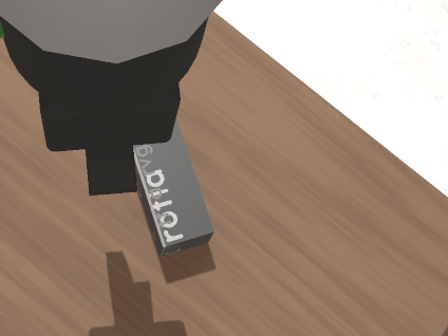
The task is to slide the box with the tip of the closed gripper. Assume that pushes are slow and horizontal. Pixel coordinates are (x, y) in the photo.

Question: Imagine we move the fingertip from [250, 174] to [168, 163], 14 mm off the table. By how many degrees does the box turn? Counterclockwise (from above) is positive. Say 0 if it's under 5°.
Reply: 25
